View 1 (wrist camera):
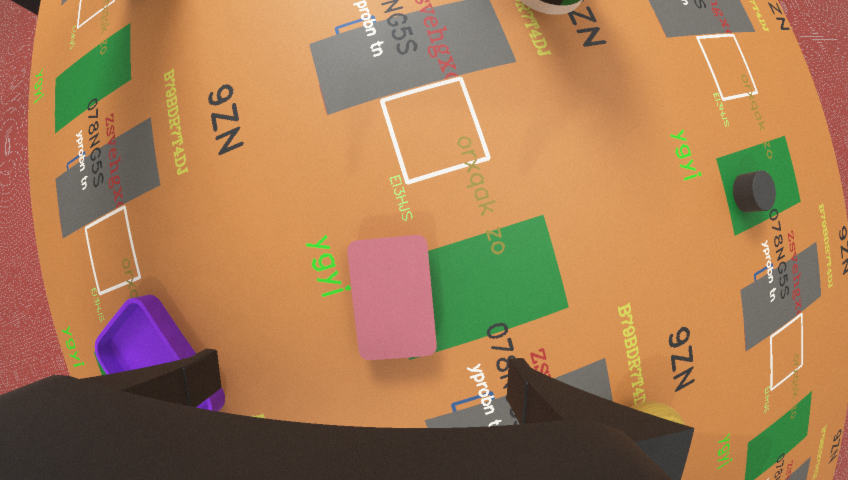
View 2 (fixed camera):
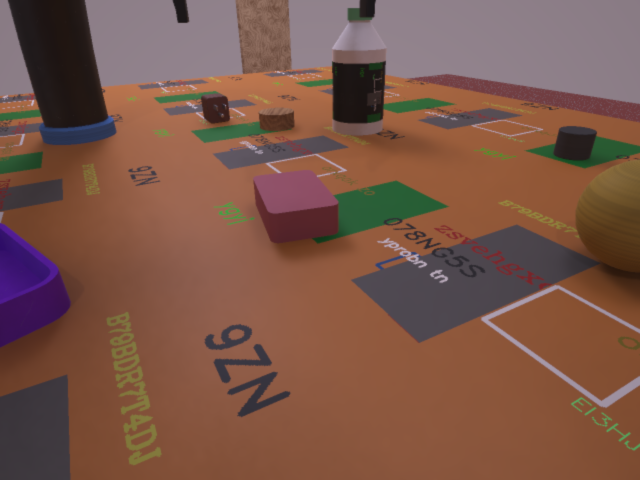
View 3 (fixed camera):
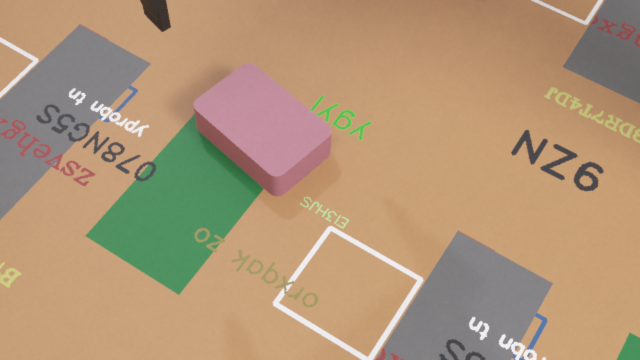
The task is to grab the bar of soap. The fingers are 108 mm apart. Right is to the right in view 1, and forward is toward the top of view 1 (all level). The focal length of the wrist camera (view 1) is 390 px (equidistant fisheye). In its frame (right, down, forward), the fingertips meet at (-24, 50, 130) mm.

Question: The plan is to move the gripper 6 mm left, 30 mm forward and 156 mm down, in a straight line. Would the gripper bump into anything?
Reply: Yes

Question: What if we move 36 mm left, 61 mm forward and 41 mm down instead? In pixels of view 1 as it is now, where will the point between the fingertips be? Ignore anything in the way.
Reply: (290, 213)

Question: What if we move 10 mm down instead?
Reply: (359, 370)
